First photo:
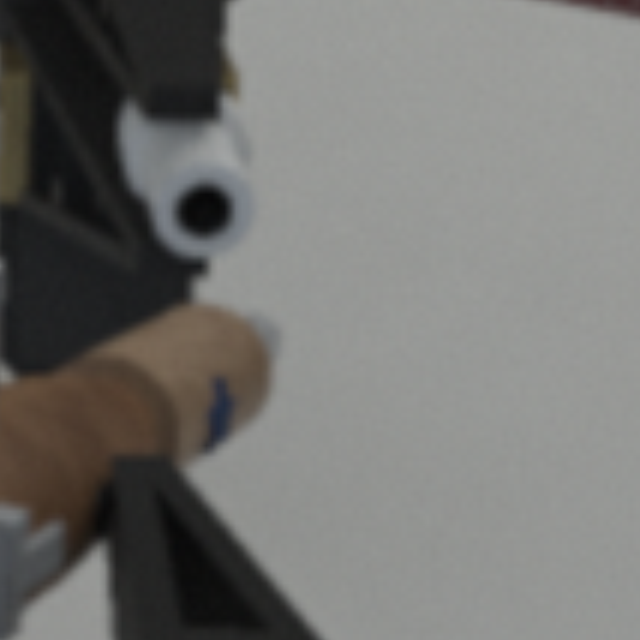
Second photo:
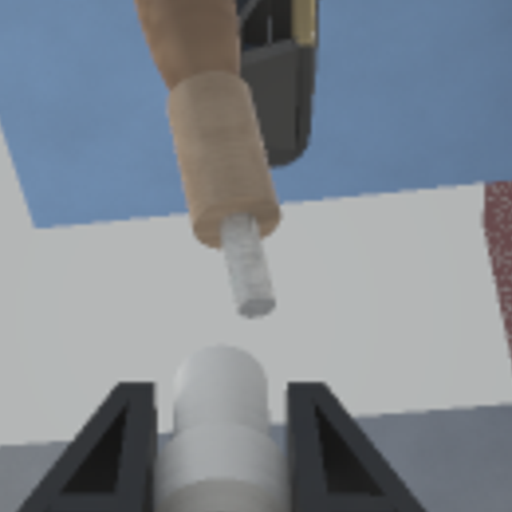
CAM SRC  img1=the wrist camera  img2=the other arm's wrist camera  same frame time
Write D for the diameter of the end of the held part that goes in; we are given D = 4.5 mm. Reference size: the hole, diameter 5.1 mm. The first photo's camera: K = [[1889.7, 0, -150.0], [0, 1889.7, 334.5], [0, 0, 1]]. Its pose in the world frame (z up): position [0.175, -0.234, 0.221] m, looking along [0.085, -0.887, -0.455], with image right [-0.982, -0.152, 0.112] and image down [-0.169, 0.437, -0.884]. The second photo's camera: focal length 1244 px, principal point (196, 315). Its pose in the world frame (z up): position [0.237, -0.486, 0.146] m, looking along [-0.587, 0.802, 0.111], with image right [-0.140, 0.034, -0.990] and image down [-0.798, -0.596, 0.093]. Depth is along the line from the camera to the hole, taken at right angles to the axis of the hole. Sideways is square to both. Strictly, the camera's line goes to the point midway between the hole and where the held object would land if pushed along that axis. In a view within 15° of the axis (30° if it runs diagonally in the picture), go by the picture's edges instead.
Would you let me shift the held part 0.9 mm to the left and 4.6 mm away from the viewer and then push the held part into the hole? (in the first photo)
Not yet. That move goes the wrong way. Swing the held part's rear end 22° to the right and 21° away from the viewer, pivoting on its tip. Shift the held part 0.9 mm to the left and 4.6 mm toward the viewer. Then push it straight in.
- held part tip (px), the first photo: (256, 340)
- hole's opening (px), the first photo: (204, 211)
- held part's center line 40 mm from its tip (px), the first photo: (48, 464)
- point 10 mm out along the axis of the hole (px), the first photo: (217, 254)
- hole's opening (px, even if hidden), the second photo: (221, 384)
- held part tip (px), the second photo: (257, 307)
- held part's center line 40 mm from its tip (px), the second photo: (194, 44)
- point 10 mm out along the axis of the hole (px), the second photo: (221, 330)
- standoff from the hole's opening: 18.6 mm
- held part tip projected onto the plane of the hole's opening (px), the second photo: (261, 404)
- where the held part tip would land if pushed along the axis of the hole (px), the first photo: (228, 252)

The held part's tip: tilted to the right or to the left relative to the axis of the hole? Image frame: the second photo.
right

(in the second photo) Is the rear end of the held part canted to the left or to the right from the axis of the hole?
left
